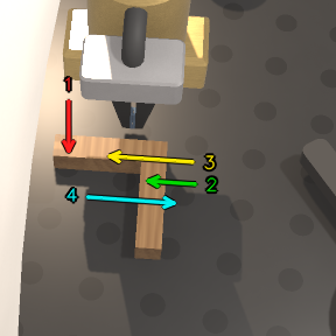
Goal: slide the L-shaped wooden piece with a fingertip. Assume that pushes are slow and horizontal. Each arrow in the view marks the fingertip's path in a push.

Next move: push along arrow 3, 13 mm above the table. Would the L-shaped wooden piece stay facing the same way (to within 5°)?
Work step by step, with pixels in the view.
The push goes from (192, 161) to (110, 156).
In the view, it goes mostly left.
The center of mass is at (128, 179).
The push's line passes above the center of mass.
Pushing left, above the center of mass, turns it counterclockwise.
Answer: No
